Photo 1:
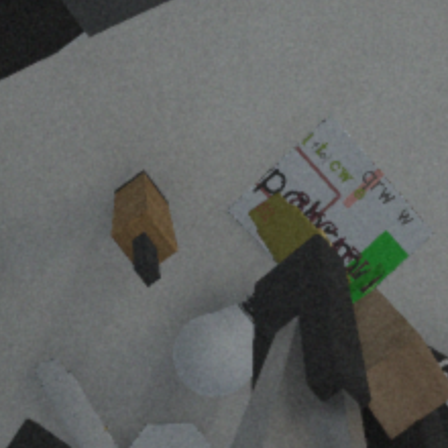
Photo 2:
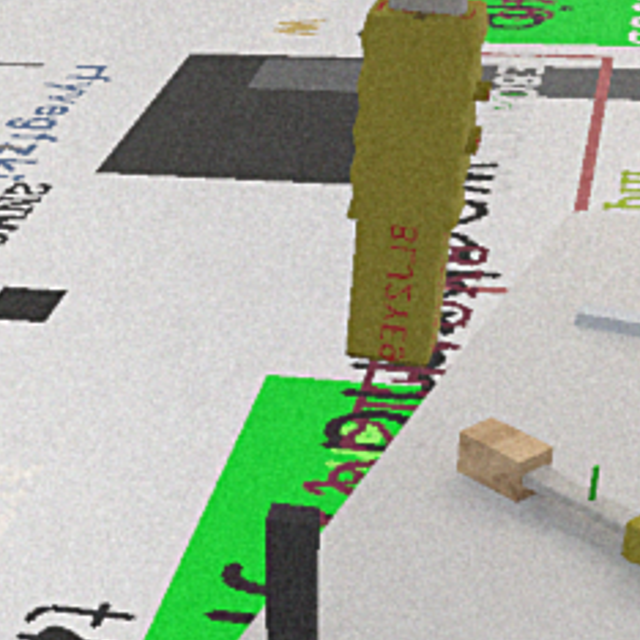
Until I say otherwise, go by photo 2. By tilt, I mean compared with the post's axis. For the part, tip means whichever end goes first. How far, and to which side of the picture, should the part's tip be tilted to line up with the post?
3° to the right
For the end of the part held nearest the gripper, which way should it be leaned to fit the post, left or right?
left
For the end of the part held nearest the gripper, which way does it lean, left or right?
right
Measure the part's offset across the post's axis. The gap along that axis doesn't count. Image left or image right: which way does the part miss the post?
Image right
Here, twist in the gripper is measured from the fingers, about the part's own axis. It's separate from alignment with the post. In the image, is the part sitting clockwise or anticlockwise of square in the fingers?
clockwise
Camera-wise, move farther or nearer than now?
Nearer
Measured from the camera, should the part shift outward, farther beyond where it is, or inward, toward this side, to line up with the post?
Inward
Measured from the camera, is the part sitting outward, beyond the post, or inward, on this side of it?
Outward
